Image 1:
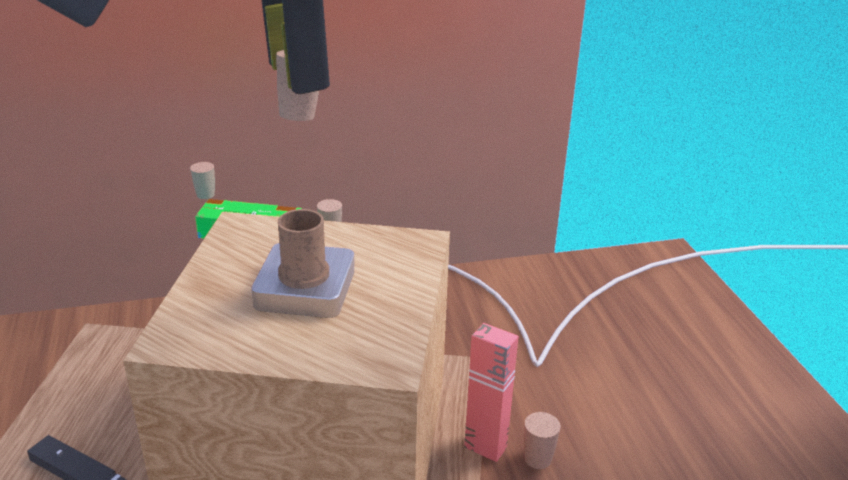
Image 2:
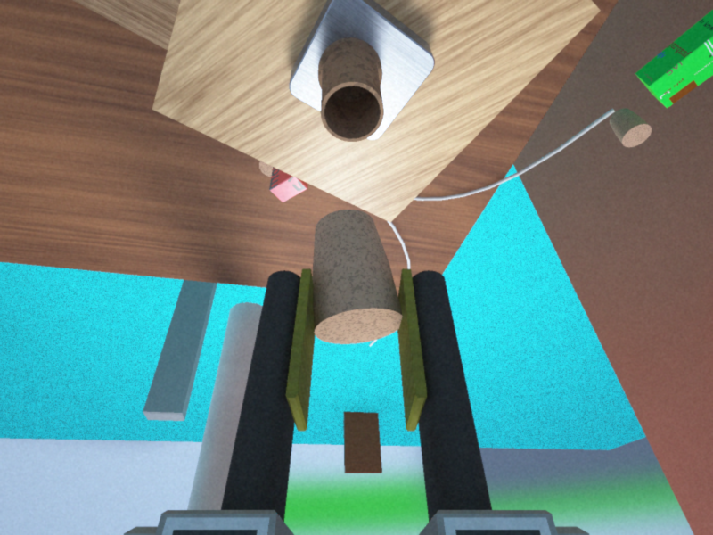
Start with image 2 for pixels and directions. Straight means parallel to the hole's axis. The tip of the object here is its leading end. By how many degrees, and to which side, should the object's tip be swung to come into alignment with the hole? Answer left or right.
5 degrees, right

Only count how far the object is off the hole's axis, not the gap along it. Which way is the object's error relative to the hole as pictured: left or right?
Left

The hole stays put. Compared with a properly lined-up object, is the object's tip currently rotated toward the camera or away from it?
The tip is rotated 8° toward the camera.
